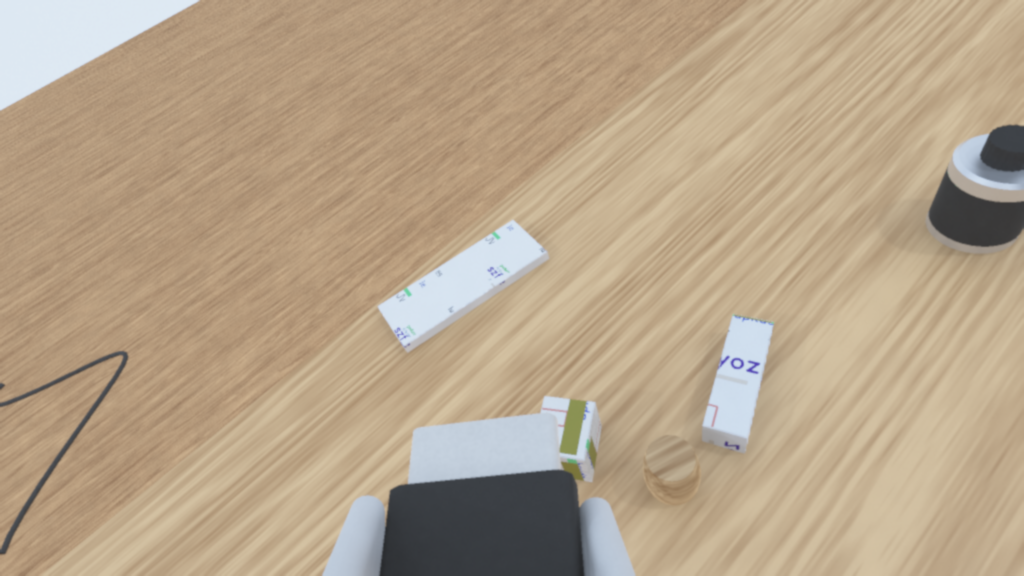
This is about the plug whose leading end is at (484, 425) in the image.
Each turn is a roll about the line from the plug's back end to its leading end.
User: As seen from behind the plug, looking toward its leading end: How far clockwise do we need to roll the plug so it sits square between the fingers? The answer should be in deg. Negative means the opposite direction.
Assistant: 16
